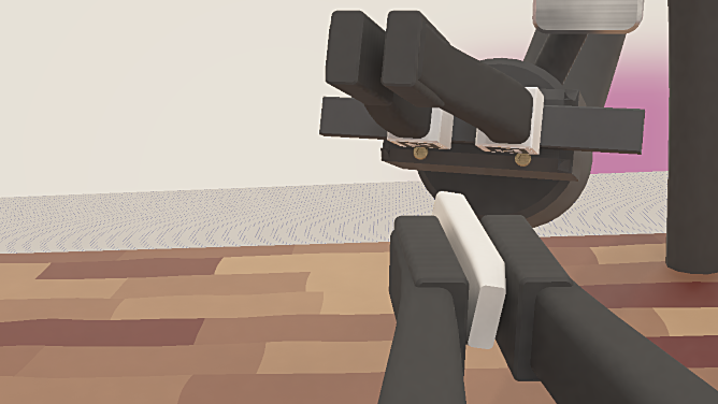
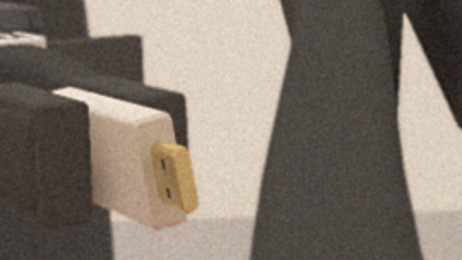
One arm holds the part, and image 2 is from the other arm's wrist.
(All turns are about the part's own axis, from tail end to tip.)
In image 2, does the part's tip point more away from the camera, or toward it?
Toward
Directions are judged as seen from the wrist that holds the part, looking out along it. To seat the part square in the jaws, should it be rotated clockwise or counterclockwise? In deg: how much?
Counterclockwise, 9 deg
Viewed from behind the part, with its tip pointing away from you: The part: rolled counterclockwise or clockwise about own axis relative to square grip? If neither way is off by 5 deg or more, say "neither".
Clockwise
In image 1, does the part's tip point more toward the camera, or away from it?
Away
